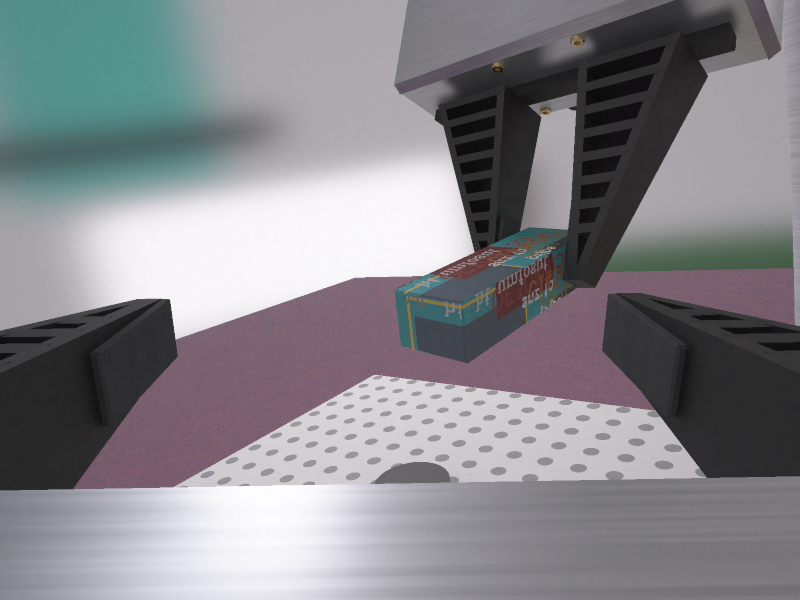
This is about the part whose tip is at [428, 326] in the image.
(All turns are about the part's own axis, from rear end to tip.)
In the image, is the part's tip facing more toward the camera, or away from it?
toward
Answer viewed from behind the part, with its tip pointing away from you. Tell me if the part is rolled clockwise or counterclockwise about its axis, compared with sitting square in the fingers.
counterclockwise
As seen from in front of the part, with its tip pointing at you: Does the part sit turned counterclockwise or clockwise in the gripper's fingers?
clockwise
